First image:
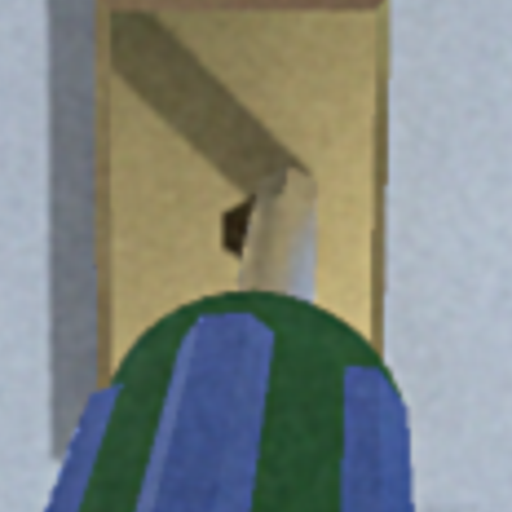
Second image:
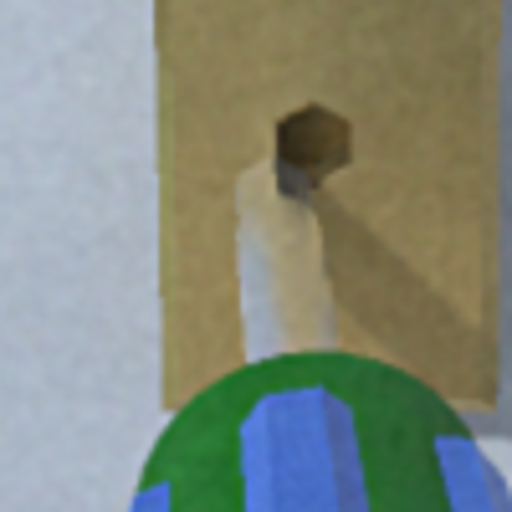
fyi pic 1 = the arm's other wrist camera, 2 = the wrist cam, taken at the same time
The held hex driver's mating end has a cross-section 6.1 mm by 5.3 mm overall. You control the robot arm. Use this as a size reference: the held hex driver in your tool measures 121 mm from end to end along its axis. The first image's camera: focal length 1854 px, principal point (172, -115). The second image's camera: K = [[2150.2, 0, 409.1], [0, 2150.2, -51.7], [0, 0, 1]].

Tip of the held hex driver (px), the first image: (288, 196)
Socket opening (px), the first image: (254, 231)
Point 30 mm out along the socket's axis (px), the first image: (271, 372)
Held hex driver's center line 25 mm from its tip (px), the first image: (275, 287)
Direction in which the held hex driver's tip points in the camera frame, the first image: [0.10, -0.12, 0.99]
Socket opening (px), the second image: (312, 145)
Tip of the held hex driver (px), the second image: (272, 190)
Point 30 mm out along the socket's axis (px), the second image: (292, 267)
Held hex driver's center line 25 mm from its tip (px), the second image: (288, 314)
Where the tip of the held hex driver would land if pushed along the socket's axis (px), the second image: (273, 189)
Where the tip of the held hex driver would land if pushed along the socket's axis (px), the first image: (288, 194)
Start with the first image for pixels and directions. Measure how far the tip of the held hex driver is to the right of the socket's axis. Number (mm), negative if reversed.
+3.6
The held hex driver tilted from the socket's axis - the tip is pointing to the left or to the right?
Right
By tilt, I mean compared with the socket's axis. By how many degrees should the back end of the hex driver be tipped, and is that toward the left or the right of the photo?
5°, toward the right.
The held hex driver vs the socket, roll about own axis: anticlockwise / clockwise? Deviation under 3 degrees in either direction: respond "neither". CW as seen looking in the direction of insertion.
neither
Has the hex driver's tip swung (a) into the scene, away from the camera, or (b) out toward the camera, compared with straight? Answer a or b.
a
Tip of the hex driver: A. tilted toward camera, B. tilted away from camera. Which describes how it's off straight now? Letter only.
B
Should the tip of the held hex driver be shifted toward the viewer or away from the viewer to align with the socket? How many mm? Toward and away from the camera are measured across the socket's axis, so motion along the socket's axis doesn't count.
3.0 mm away
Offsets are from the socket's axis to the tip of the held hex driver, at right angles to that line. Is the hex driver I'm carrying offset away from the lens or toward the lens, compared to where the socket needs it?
It's offset toward the lens.
